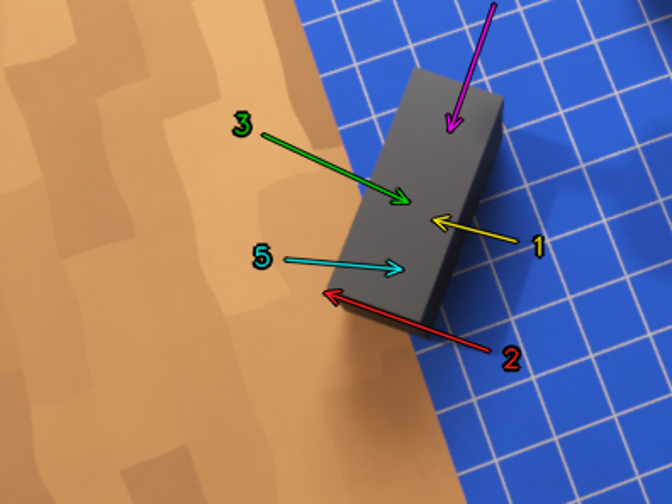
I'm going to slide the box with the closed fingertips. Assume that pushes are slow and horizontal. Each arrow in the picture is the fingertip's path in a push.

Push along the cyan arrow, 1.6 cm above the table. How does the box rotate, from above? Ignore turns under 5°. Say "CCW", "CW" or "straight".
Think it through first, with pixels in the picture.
The push goes from (286, 259) to (401, 269).
In the picture, it goes mostly right.
The center of mass is at (421, 207). Projected to the push's height, it's at (422, 213).
The push's line passes below the center of mass.
Pushing right, below the center of mass, turns it counterclockwise.
Answer: CCW
